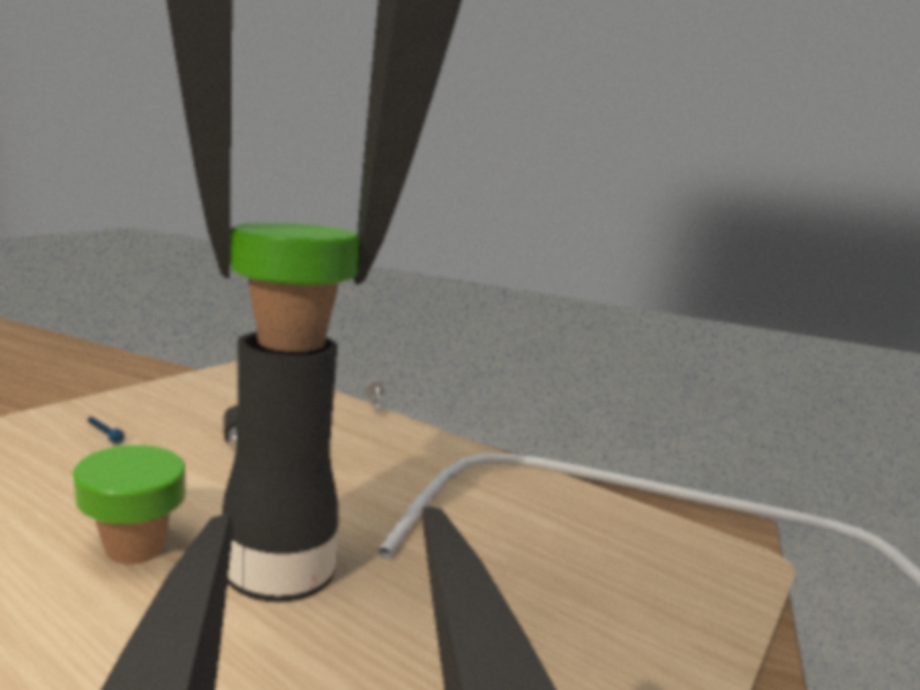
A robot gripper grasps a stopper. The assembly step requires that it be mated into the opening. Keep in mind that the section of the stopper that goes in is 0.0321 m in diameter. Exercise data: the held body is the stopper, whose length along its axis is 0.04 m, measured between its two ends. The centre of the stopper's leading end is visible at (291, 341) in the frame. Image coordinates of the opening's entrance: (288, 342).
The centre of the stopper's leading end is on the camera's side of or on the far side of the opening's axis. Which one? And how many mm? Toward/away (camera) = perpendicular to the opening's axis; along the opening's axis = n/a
Can't tell exactly from this view: somewhere between 7.0 mm to the camera's side and 5.0 mm to the far side. I'd look again from closer, or from another side.

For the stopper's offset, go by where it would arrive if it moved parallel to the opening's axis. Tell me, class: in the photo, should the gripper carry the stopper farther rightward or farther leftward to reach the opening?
It should carry it farther leftward.

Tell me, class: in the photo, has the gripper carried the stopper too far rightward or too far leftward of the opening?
It has carried it too far rightward.

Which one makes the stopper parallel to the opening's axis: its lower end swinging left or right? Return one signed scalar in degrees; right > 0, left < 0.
-1
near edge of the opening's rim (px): (287, 355)
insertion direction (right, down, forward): [-0.07, 0.92, 0.39]
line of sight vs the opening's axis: 74 deg
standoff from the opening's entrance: 0.3 mm
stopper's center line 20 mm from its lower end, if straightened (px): (294, 288)
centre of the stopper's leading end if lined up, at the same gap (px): (288, 341)
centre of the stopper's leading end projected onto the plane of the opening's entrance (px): (291, 342)
